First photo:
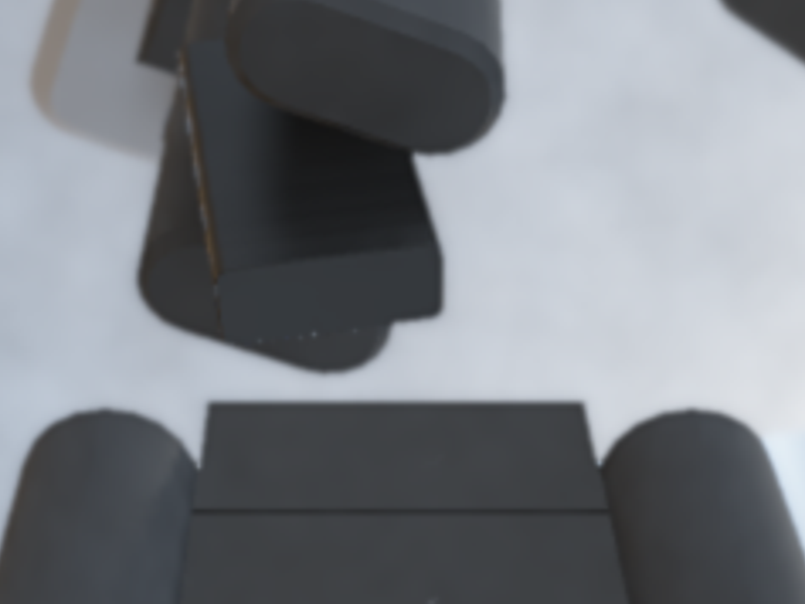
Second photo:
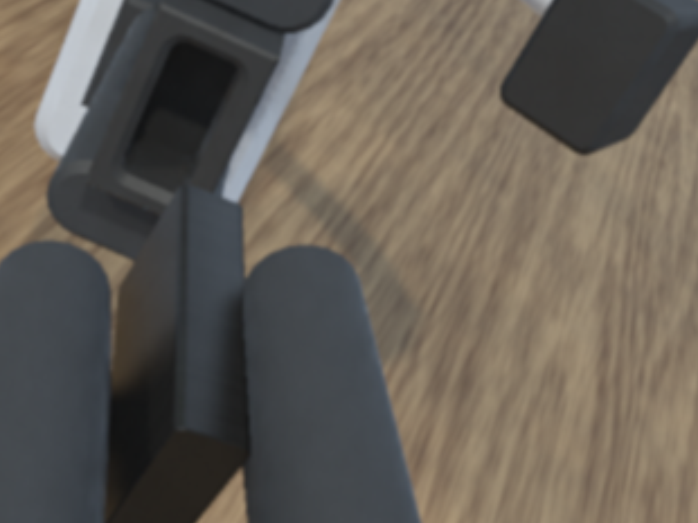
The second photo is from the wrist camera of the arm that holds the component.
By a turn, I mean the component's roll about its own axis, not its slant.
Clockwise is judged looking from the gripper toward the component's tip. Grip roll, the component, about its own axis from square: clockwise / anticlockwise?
Clockwise
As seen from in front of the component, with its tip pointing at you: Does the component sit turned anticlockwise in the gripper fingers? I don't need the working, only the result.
Yes
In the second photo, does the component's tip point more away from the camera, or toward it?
Away
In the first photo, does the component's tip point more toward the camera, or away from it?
Toward
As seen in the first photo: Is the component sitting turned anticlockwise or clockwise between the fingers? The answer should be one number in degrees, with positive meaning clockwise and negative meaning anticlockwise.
-23
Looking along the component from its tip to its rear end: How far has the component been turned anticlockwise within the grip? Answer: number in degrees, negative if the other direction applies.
23
